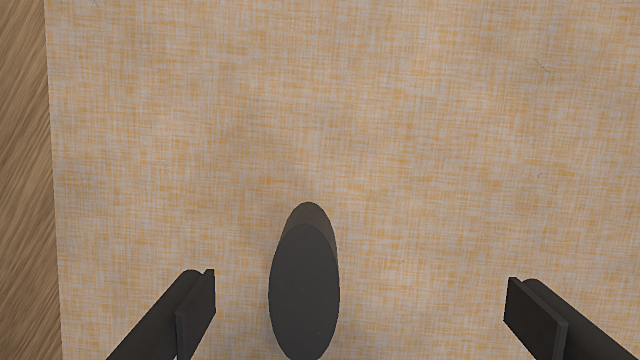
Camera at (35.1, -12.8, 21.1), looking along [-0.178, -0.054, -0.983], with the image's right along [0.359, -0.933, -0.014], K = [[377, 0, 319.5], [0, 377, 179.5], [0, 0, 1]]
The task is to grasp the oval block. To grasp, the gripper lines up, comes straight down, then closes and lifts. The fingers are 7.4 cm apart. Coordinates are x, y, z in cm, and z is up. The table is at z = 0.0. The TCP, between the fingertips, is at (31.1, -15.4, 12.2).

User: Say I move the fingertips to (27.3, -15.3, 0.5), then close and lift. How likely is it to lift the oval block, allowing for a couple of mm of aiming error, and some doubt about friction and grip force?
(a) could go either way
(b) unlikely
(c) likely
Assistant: c

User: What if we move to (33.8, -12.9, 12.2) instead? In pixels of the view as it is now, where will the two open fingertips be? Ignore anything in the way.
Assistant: (154, 157) and (463, 165)

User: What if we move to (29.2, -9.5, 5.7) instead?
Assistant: (115, 209) and (288, 214)

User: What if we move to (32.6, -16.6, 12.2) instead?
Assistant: (281, 255) and (576, 263)
